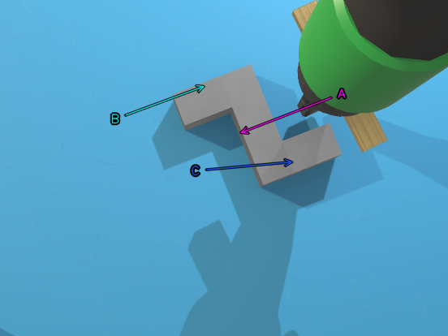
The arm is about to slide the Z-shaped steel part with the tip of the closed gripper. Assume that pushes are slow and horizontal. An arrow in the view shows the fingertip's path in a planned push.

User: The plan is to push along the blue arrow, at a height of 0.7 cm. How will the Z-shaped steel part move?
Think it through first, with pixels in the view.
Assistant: The push goes from [206, 169] to [291, 162].
In the view, it goes mostly right.
The center of mass is at [255, 126].
The push's line passes below the center of mass.
Pushing right, below the center of mass, turns it counterclockwise.
Answer: It slides, and turns counterclockwise by about 35° (seen from above).
